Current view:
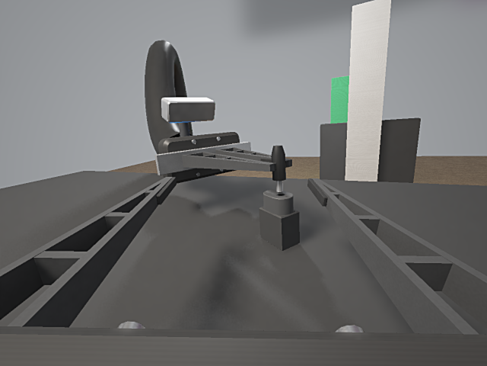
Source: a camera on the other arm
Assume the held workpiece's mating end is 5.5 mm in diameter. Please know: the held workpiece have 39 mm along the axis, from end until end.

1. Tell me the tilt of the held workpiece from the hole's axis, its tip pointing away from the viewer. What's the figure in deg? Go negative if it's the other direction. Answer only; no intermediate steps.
-1

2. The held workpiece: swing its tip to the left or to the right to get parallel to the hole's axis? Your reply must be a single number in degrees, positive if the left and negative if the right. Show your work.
Tip at (279, 192)
30 mm back along its center line: (278, 156)
If it were straight, that would be at (278, 156)
The difference has a component of 0.5 px to the left
At about 1.25 px/mm, that's 0.5 / 1.25 = 0.4 mm
Its back end leans asin(0.4 / 30) = 1° that way, so its tip points to the right
Final answer: 1
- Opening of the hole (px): (280, 194)
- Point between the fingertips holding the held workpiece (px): (281, 165)
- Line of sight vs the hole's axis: 72°
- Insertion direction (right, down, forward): [0.08, 0.97, 0.25]
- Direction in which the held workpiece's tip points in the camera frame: [0.09, 0.97, 0.22]
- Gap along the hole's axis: 2.0 mm
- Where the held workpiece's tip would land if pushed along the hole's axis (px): (280, 194)
